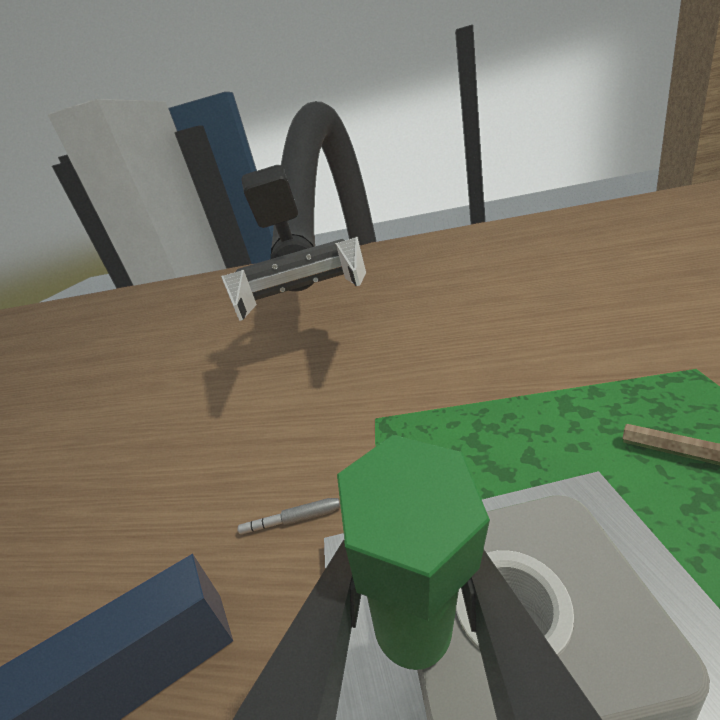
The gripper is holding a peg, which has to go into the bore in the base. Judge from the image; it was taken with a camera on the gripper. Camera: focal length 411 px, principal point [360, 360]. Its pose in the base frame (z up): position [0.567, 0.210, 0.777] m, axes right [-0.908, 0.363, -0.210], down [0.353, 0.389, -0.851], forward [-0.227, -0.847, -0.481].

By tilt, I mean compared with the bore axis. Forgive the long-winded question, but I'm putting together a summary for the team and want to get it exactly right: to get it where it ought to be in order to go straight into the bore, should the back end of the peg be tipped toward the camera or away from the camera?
Away
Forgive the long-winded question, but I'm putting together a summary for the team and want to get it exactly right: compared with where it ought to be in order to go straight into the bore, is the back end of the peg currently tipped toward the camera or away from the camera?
Toward
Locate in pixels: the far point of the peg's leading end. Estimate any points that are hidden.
[410, 580]
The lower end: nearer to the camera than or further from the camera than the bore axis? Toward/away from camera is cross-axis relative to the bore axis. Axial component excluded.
nearer
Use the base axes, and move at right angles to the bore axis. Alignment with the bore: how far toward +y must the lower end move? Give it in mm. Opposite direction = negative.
7.7
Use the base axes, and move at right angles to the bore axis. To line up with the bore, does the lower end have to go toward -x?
yes
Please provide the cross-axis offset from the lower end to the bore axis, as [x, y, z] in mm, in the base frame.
[-35.6, 7.7, 0.0]
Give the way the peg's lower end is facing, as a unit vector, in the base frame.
[0.04, -0.22, -0.98]
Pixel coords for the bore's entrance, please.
[511, 600]
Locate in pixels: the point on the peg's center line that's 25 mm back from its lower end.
[411, 594]
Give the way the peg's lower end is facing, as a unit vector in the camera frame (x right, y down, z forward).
[0.09, 0.76, 0.64]
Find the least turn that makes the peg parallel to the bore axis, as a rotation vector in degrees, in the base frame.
[13, 2, 0]
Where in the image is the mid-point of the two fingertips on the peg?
[410, 553]
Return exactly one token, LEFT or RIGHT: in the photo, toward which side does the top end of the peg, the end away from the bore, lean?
RIGHT
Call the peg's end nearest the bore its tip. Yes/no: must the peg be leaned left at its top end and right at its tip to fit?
yes
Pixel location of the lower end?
[412, 622]
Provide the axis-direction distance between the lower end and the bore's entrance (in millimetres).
4.8 mm
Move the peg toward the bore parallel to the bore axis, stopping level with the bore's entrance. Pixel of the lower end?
[414, 629]
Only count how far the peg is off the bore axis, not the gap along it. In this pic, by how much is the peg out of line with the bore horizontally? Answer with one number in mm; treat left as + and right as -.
+35.6 mm
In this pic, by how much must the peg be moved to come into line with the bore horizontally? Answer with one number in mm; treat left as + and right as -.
-35.6 mm
